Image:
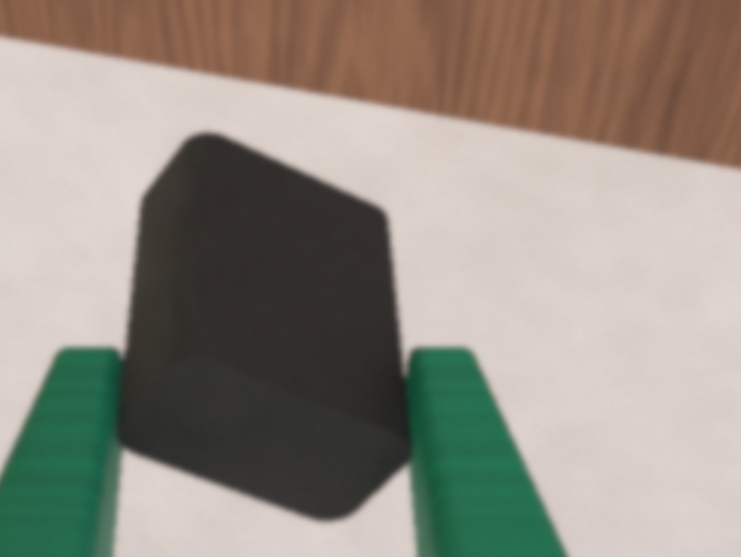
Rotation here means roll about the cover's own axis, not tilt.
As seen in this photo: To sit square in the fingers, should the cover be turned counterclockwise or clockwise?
Counterclockwise
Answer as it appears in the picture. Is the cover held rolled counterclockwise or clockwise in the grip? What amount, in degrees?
Clockwise, 31°
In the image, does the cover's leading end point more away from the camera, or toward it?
Away
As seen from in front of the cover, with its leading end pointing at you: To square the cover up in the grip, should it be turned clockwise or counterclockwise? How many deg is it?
Clockwise, 31°
